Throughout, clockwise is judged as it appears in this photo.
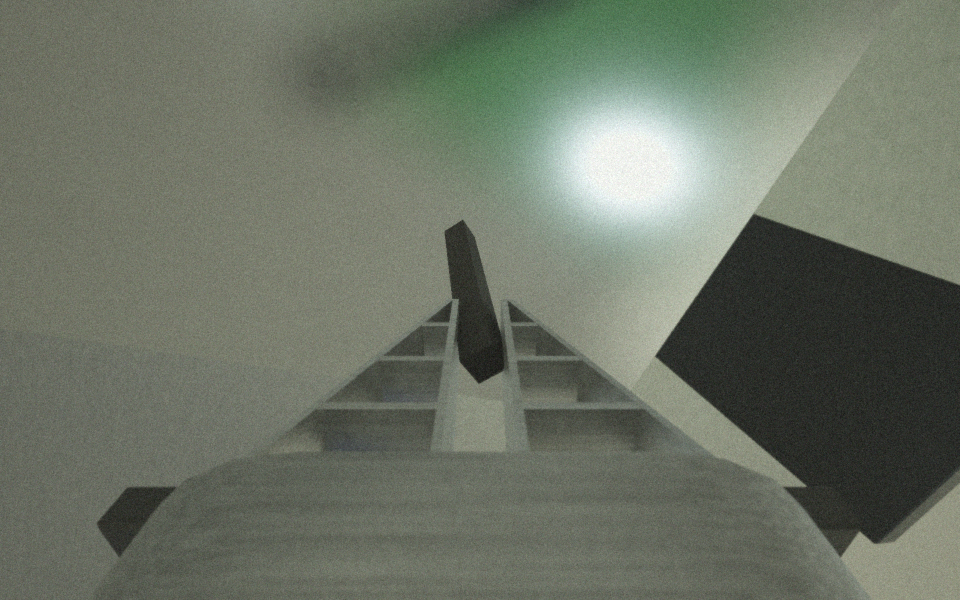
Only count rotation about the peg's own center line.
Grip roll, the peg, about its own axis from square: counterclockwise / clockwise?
Counterclockwise
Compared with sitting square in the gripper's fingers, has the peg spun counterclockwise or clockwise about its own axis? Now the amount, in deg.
Counterclockwise, 31°
